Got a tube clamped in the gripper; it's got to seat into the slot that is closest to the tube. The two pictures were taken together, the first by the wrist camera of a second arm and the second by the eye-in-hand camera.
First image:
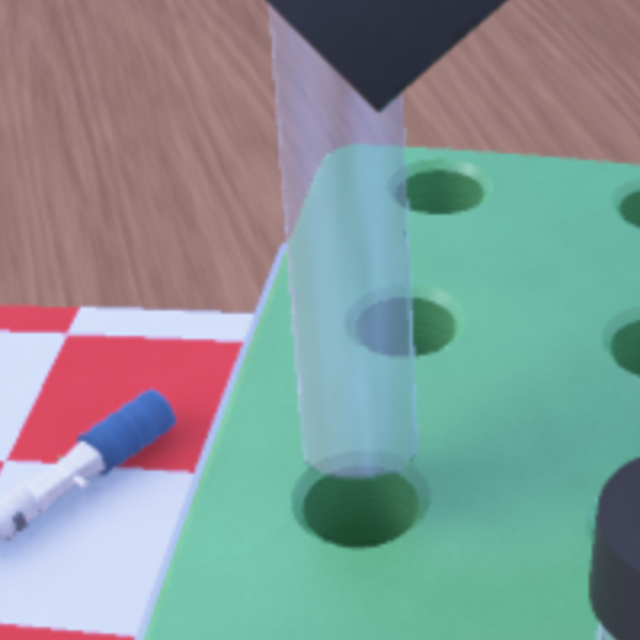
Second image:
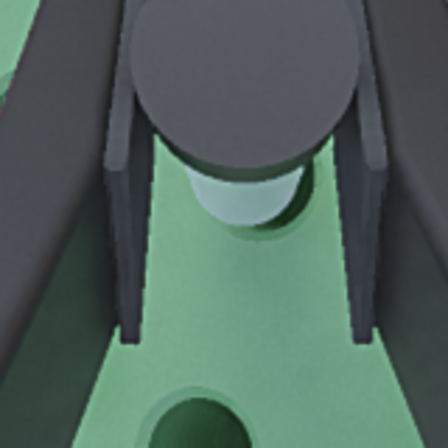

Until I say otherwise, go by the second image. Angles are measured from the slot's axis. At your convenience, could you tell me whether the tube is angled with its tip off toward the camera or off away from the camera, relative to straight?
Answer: Away
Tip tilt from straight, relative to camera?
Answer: 18° away from the camera.
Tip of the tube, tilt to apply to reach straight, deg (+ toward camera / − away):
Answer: 18°
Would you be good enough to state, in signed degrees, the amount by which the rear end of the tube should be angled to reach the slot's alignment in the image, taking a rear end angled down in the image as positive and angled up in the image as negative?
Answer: +7°
